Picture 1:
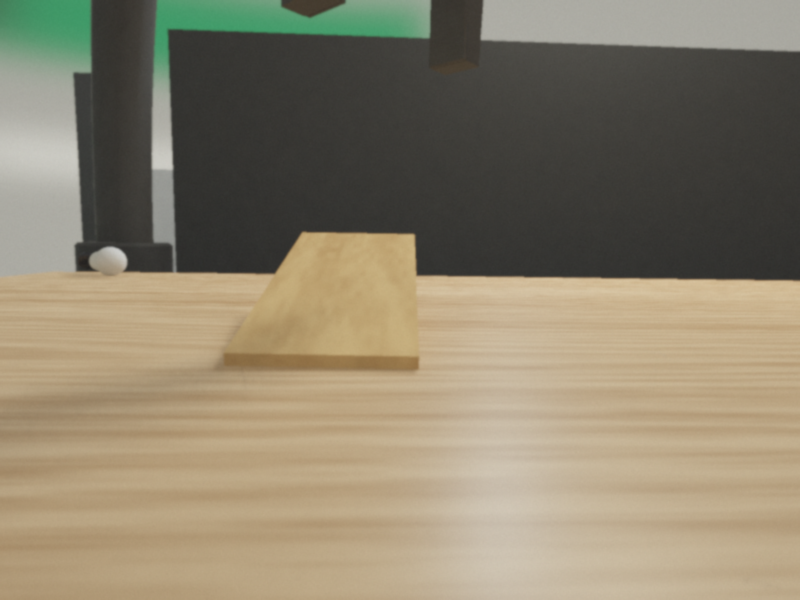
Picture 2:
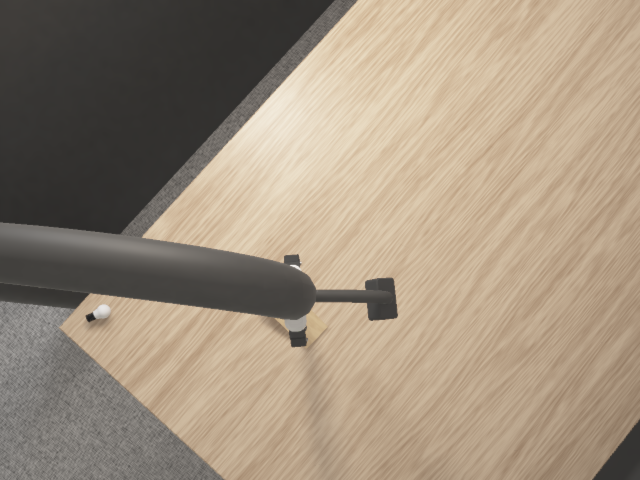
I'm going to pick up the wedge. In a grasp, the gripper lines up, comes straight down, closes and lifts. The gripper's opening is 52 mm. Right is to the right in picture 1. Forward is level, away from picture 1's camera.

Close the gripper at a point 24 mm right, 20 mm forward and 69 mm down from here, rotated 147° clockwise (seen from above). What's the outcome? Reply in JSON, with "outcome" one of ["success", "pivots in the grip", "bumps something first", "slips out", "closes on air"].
{"outcome": "closes on air"}
